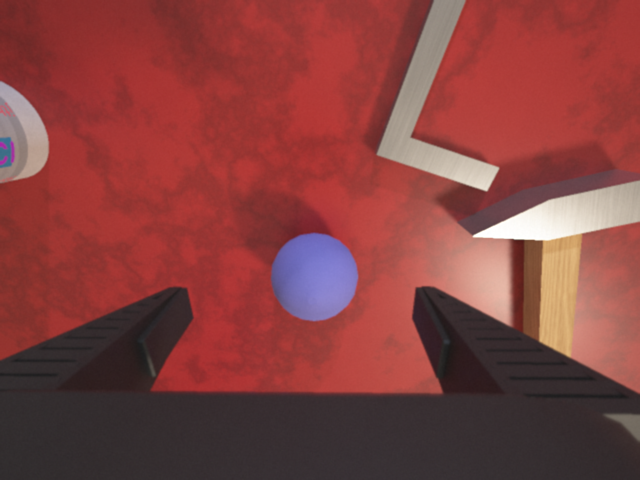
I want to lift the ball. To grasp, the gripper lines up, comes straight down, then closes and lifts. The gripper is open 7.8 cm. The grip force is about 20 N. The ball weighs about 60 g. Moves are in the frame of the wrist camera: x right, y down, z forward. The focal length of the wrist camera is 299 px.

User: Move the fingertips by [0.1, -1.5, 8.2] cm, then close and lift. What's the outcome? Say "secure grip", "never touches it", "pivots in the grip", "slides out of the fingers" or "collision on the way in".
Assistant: slides out of the fingers

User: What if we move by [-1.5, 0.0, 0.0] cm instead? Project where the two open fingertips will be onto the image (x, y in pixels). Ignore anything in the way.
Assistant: [149, 302] and [371, 302]

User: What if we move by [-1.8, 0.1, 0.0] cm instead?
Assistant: [140, 305] and [361, 305]

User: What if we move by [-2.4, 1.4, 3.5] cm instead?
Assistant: [171, 317] and [337, 317]

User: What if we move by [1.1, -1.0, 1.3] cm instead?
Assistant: [233, 269] and [431, 268]

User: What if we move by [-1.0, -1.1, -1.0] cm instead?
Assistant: [147, 275] and [392, 274]

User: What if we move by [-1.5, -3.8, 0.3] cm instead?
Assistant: [153, 197] and [368, 195]

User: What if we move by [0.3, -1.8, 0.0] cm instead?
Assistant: [198, 250] and [420, 249]

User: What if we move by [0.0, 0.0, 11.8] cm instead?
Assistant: [258, 269] and [363, 269]
